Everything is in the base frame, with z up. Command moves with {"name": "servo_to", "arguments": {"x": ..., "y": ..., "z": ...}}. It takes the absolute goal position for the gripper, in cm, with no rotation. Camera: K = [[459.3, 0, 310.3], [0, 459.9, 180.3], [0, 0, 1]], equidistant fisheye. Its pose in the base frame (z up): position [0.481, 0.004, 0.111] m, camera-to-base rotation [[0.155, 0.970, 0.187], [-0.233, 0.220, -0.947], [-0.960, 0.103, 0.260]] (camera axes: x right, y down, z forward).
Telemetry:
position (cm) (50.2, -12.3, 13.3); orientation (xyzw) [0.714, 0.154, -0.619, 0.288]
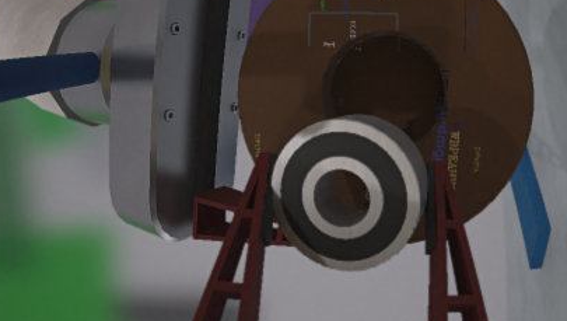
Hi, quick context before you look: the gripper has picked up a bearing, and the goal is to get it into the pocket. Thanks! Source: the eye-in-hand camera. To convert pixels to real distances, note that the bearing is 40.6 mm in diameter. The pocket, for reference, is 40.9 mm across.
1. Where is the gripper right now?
(50.2, -12.3, 13.3)
